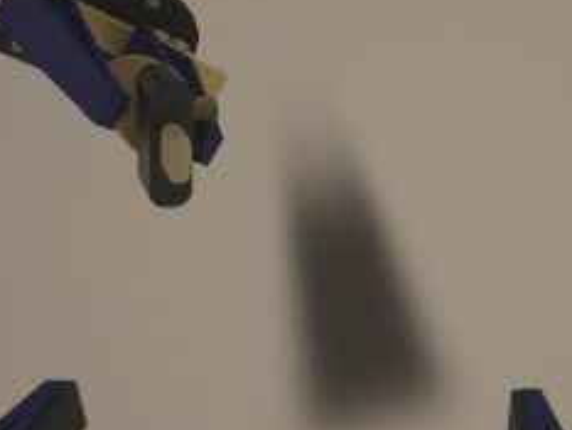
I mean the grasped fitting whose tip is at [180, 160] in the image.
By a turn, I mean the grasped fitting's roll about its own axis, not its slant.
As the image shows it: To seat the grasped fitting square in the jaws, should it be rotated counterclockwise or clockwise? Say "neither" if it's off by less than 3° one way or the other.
Clockwise
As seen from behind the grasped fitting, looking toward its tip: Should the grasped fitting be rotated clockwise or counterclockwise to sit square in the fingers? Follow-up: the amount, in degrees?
28° counterclockwise
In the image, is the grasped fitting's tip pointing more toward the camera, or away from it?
Toward
